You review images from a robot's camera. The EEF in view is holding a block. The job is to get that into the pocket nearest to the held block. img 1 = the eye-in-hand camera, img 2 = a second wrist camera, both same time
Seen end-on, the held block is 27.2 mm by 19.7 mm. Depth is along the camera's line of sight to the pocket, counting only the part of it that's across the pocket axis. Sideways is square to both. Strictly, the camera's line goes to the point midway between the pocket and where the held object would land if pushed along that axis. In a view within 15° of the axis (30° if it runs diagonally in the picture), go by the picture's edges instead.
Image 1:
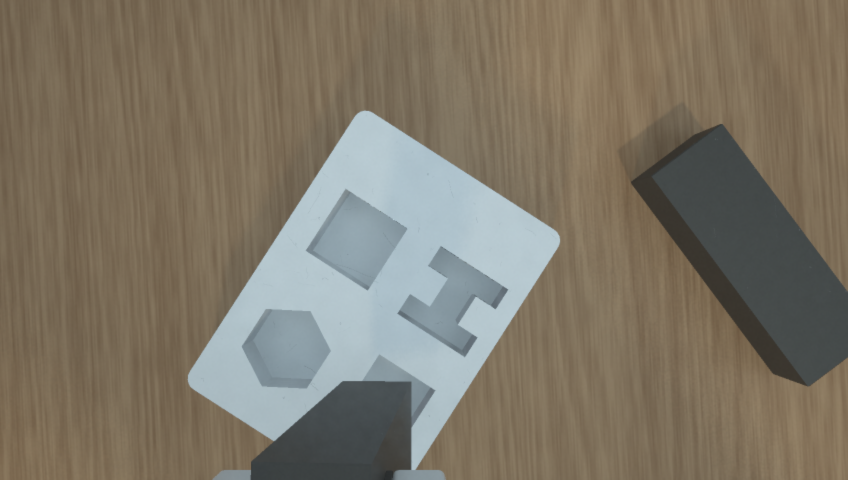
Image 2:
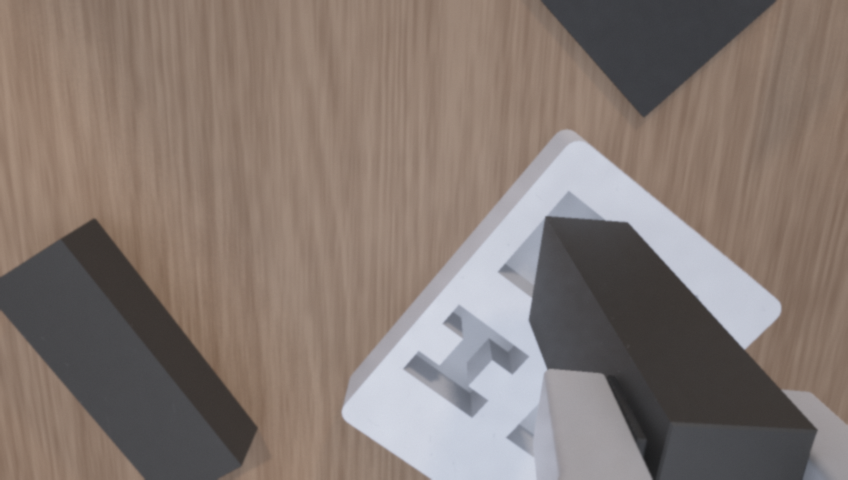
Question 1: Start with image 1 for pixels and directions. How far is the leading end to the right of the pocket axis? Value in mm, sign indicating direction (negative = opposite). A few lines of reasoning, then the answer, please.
Leading end at (377, 429), pocket at (382, 410)
Gap along the axis ≈ 15.3 mm
Pushed straight in, it lands at (380, 415)
Its miss has a component of 2.3 px to the left
Scale that way ≈ 3.25 px/mm
Offset = 2.3 / 3.25 = 0.7 mm
Answer: -0.7

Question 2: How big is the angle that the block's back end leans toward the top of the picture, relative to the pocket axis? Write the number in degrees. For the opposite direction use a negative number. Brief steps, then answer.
Leading end at (377, 429)
30 mm back along its center line: (360, 459)
If it were straight, that would be at (368, 465)
The difference has a component of 5.7 px toward the top of the picture
At about 4.22 px/mm, that's 5.7 / 4.22 = 1.4 mm
Its back end leans asin(1.4 / 30) = 3° that way, so its leading end points toward the bottom of the picture
Answer: +3

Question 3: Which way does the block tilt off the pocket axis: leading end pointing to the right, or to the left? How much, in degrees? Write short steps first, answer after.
Leading end at (377, 429)
30 mm back along its center line: (360, 459)
If it were straight, that would be at (368, 465)
The difference has a component of 8.4 px to the left
At about 4.21 px/mm, that's 8.4 / 4.21 = 2.0 mm
Its back end leans asin(2.0 / 30) = 4° that way, so its leading end points to the right
Answer: right, 4 degrees

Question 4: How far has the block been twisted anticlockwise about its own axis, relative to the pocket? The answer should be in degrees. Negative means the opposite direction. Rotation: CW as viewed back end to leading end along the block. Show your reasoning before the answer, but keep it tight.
Across its leading end, its midline runs from (342, 428) to (411, 429)
Matched to the pocket, that would run from (348, 409) to (405, 448)
So it's rolled about 33° anticlockwise
Answer: +33

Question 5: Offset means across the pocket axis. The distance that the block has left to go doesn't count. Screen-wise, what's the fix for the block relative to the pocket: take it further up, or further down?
Take it further up on the screen.

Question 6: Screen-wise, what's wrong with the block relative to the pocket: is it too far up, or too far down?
It's too far down on the screen.
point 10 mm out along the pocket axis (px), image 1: (380, 419)
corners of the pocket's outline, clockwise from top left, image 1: (379, 354), (435, 390), (386, 467), (329, 431)
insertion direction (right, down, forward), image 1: [-0.01, 0.01, 1.00]
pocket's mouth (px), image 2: (562, 255)
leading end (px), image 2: (576, 271)
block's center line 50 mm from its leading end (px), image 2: (645, 386)
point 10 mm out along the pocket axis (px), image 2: (569, 268)
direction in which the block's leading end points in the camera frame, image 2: [-0.04, -0.36, 0.93]
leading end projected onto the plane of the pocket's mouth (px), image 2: (565, 250)
